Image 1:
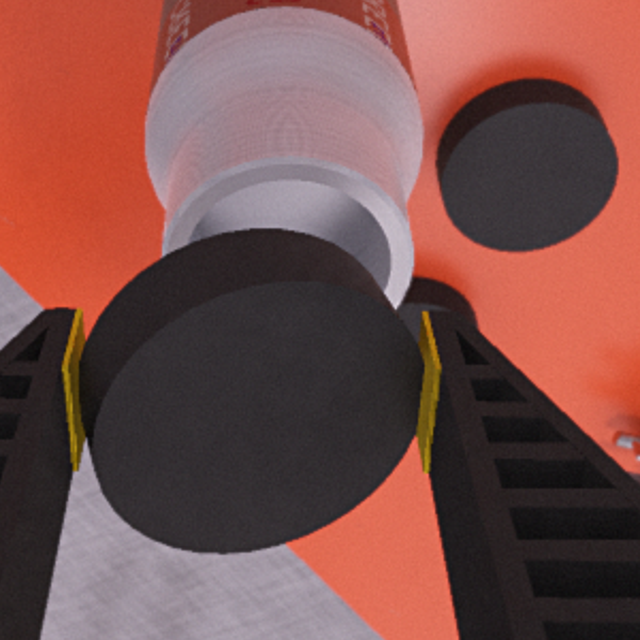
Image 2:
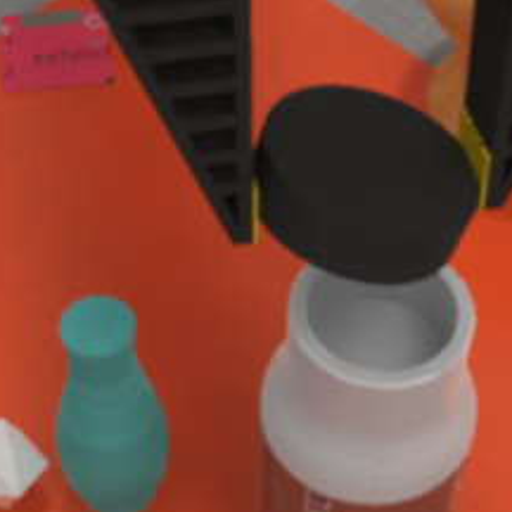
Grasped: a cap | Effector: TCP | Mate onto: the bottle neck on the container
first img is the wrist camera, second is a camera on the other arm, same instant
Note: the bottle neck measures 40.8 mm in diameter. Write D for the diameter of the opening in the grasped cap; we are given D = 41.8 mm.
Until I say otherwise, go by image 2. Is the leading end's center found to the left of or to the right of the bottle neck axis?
Left
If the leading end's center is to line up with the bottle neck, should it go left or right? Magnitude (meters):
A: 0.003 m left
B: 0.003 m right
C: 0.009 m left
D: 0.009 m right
D
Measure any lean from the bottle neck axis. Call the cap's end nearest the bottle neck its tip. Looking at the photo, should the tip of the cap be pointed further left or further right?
It should be pointed further right.
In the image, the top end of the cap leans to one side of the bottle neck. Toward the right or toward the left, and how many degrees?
Toward the right, 13.8°
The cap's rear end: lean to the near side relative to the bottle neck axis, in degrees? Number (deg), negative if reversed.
-9.8
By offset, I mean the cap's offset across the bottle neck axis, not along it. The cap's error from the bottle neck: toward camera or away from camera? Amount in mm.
Away from camera, 2 mm.
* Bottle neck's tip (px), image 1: (287, 268)
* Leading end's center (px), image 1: (238, 369)
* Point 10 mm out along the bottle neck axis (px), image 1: (288, 307)
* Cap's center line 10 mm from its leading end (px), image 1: (258, 414)
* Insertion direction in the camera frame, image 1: [0.00, -0.67, 0.75]
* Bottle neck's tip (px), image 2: (381, 308)
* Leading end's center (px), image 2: (352, 205)
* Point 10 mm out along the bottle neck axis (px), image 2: (385, 280)
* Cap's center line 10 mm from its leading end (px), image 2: (368, 168)
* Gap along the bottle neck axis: 0.030 m
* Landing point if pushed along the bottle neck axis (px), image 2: (343, 295)
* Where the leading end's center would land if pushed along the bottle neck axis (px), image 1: (241, 243)
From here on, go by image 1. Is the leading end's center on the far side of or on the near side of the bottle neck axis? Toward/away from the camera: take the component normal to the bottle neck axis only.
Near side
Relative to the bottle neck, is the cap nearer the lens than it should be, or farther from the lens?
Nearer
